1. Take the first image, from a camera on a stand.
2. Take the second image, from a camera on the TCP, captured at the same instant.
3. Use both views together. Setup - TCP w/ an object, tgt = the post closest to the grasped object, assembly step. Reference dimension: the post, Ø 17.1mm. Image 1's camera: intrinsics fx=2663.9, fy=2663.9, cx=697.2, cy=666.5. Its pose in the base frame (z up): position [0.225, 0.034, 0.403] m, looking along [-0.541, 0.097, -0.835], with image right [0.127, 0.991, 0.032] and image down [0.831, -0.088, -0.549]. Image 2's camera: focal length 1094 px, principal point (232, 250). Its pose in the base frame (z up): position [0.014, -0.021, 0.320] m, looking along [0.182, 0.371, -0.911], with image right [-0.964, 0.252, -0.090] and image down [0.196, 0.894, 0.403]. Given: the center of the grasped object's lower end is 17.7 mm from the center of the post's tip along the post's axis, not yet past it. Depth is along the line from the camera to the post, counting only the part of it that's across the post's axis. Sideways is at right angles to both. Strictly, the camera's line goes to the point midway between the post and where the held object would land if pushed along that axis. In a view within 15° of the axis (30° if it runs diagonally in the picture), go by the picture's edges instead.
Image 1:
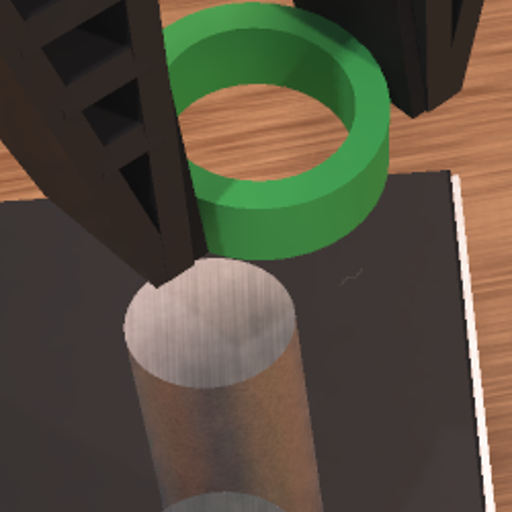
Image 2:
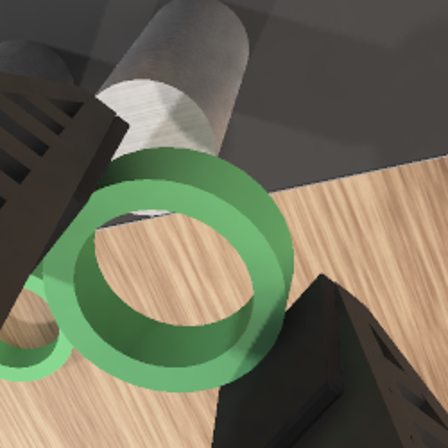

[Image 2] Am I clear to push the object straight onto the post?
Not yet. Swing the object's back end 6° nearer to the camera, pivoting on its leading end. Move the object 8.0 mm to the left and 2.6 mm nearer to the camera. Then push it straight on.
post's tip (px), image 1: (209, 322)
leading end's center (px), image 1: (258, 158)
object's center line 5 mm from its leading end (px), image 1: (257, 124)
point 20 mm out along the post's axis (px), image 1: (184, 182)
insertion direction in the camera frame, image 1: [-0.03, 0.55, 0.84]
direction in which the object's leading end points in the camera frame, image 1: [-0.12, 0.48, 0.87]
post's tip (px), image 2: (145, 149)
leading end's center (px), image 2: (178, 253)
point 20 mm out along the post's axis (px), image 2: (113, 211)
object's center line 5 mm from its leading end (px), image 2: (168, 276)
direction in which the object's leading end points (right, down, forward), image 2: [0.16, -0.48, 0.86]
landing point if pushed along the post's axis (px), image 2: (198, 194)
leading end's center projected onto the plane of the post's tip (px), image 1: (277, 281)
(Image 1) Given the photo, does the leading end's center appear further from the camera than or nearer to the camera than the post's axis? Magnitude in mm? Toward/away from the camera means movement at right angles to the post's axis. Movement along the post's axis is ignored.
further, 4.1 mm
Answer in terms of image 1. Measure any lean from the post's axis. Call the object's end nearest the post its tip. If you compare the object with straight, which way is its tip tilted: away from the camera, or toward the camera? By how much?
Away from the camera, 5 degrees
